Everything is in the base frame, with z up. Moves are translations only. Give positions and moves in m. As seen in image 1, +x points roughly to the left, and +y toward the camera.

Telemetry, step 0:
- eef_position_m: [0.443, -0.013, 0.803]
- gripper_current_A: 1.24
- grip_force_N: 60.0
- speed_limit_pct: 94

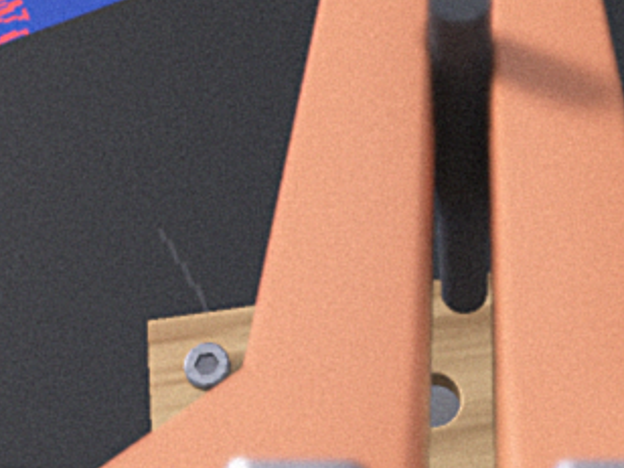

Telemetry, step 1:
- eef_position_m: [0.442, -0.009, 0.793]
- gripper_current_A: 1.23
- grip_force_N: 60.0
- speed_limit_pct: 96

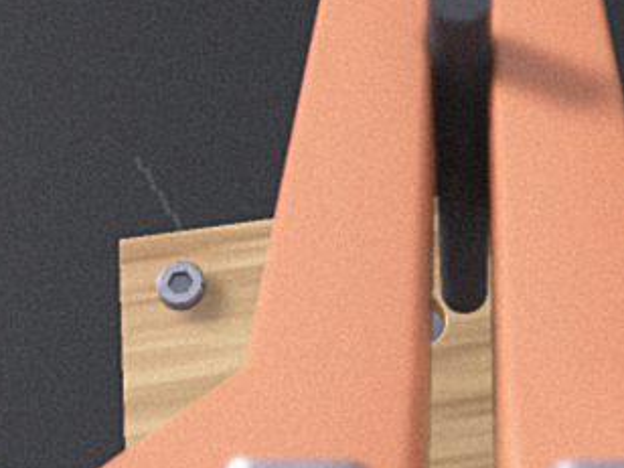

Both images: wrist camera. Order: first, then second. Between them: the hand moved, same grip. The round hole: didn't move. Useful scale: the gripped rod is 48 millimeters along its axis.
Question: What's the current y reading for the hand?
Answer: -0.009 m
